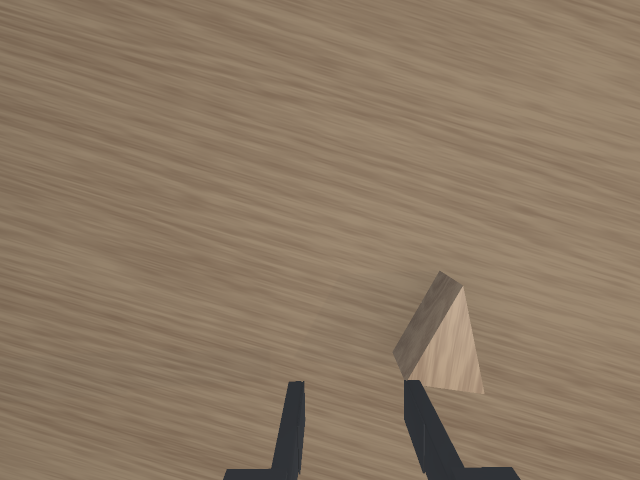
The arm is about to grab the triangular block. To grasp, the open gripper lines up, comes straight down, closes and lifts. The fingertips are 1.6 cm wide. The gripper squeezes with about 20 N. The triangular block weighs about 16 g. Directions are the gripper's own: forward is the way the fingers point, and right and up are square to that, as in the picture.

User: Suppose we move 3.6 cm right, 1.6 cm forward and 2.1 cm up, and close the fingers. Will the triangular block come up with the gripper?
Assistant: Yes.

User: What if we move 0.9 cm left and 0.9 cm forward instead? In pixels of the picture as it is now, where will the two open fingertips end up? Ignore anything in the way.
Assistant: (283, 390) and (377, 389)

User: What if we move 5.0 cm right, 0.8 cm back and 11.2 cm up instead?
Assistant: (440, 102) and (553, 99)

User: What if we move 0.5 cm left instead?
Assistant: (292, 401) and (391, 400)

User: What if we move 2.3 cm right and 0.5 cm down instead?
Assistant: (363, 413) and (462, 412)
